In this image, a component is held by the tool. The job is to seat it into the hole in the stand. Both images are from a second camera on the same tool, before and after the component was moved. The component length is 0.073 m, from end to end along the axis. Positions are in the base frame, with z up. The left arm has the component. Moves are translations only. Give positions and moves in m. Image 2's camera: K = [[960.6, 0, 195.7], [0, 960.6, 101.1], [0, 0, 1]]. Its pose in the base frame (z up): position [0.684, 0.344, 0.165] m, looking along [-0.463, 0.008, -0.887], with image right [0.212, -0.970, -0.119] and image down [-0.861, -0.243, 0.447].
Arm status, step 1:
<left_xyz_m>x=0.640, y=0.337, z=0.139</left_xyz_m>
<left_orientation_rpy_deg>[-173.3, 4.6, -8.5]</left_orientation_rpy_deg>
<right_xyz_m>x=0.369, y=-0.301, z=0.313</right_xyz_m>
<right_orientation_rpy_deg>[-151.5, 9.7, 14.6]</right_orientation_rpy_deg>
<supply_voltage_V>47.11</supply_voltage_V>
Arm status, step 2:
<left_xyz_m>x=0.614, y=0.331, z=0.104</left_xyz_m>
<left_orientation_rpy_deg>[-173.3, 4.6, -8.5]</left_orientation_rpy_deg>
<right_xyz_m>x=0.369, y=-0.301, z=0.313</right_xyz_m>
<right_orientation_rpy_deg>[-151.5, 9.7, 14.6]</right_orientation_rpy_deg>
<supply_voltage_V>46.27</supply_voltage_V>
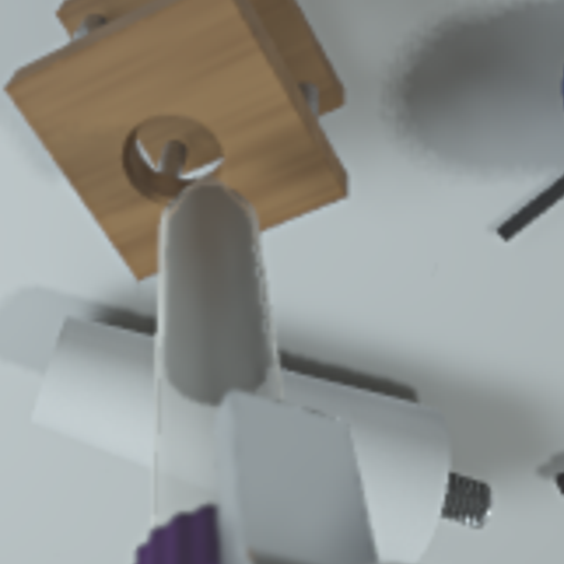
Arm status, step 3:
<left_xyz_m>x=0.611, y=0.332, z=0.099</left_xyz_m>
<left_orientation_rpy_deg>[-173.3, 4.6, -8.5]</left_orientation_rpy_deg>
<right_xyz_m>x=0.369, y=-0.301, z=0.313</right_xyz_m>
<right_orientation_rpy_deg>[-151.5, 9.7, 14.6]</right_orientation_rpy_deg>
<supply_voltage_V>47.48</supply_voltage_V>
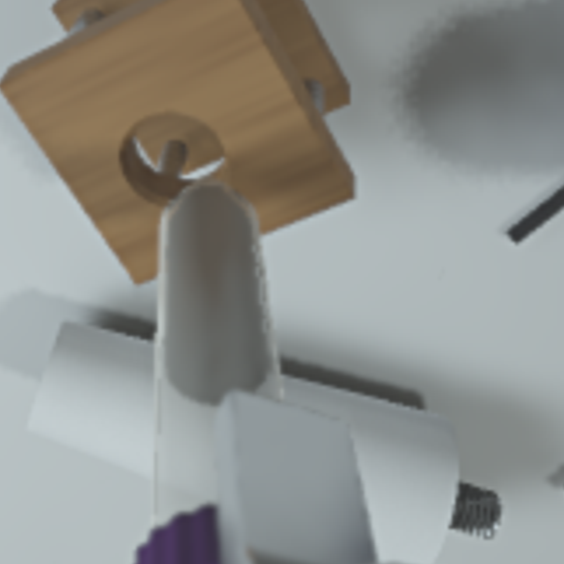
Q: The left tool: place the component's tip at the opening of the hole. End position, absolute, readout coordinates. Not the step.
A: x=0.612, y=0.337, z=0.096
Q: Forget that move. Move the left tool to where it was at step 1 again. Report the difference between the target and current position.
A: x=0.029, y=0.005, z=0.040
